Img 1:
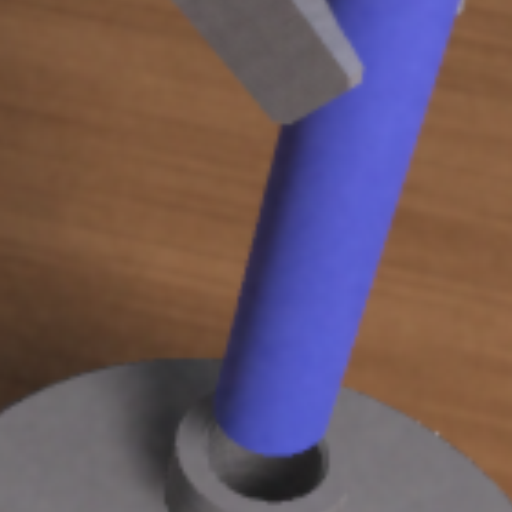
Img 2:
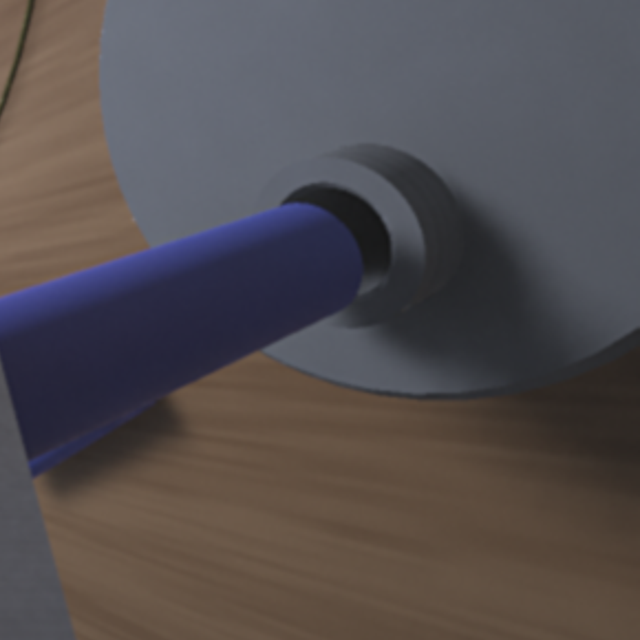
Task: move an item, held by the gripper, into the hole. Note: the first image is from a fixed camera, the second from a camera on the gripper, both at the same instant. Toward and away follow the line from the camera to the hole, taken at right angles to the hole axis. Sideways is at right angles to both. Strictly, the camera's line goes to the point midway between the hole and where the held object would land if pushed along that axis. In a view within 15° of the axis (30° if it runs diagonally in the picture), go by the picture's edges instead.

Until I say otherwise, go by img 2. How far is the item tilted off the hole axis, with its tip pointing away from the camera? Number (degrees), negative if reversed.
1

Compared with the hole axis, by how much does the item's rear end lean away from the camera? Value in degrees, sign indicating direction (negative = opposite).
-1

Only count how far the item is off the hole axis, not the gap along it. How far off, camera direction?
0.8 mm too close to the camera.

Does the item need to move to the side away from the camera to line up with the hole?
Yes

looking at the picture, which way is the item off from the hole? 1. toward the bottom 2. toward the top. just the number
1

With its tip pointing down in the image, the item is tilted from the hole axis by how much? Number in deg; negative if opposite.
1

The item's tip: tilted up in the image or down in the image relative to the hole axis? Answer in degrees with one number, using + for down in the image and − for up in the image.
1
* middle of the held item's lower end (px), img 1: (271, 410)
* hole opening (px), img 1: (265, 451)
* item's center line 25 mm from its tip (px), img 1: (306, 282)
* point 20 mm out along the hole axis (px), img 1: (296, 352)
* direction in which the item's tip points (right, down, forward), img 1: [-0.02, 0.55, 0.84]
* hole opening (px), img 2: (329, 243)
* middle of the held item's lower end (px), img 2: (303, 260)
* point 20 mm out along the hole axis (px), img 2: (239, 283)
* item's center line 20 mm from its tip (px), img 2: (205, 299)
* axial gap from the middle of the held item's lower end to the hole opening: 7.9 mm
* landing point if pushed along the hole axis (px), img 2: (336, 246)
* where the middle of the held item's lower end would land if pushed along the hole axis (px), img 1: (259, 447)

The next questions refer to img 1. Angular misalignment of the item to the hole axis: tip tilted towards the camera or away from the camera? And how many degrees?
1 degree away
